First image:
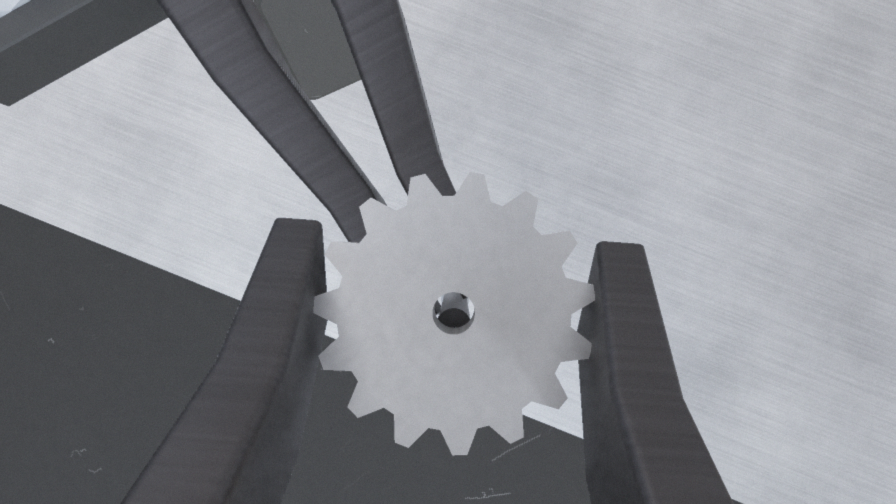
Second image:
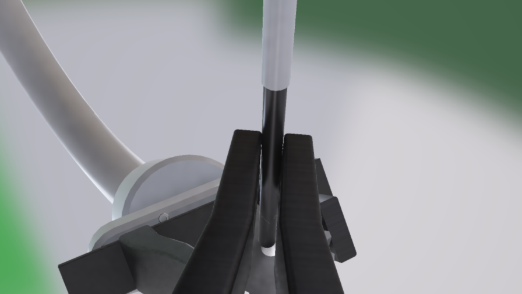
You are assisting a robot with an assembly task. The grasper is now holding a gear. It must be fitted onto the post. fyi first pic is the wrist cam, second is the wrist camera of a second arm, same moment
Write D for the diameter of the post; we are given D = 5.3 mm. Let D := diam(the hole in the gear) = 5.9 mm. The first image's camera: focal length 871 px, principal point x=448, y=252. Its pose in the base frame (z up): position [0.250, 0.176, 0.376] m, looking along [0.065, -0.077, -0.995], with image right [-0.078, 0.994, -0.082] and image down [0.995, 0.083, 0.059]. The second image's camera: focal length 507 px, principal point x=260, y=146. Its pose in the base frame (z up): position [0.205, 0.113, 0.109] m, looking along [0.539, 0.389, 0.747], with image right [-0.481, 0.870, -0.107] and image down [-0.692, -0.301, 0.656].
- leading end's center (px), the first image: x=454, y=308
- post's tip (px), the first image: x=453, y=325
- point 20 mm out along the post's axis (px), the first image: x=453, y=339
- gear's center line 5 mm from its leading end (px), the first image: x=453, y=310
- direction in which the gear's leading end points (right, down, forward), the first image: [0.02, -0.01, 1.00]
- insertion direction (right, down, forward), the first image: [0.01, -0.01, 1.00]
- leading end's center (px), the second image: x=270, y=247
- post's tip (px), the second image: x=266, y=240
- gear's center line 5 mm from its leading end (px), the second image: x=270, y=256
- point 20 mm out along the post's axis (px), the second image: x=265, y=272
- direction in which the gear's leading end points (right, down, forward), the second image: [0.03, -0.67, -0.74]
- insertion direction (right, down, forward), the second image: [0.02, -0.67, -0.74]
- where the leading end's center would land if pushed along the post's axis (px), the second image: x=270, y=247
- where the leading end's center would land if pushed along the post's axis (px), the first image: x=454, y=307
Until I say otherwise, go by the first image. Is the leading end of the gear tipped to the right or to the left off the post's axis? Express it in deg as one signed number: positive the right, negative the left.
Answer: 0
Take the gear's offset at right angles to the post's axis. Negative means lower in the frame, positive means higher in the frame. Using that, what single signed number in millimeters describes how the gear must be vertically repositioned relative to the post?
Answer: -3 mm
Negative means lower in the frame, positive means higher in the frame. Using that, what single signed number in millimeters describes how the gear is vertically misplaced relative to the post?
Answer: +3 mm
